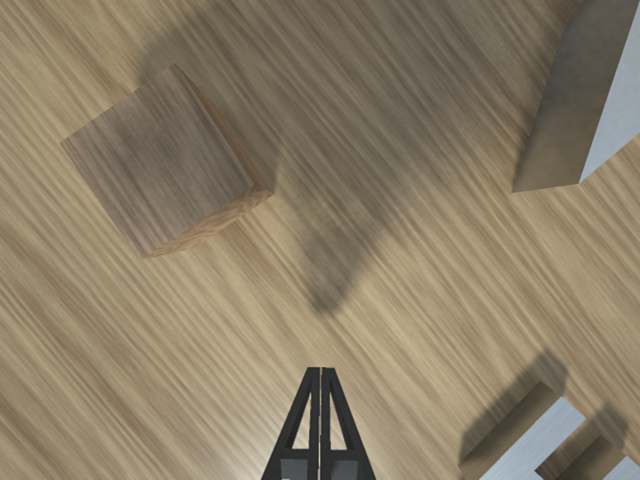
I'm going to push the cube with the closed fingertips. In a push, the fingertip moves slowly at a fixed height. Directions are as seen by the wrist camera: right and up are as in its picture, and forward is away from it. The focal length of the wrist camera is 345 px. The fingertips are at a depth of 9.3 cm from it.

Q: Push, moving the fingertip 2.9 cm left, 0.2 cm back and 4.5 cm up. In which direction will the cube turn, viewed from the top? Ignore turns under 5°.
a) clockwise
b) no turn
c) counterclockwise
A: b

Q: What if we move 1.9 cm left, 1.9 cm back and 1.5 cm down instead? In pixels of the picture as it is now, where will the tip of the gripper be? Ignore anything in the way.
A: (231, 477)
